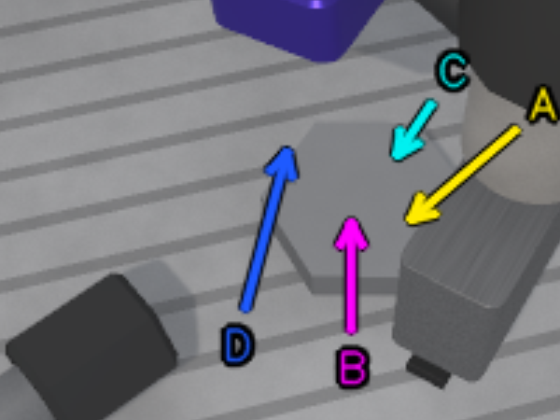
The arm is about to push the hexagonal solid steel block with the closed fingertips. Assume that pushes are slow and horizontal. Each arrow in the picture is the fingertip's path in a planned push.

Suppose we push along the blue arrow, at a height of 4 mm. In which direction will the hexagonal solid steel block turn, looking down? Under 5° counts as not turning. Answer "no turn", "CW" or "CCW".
CW
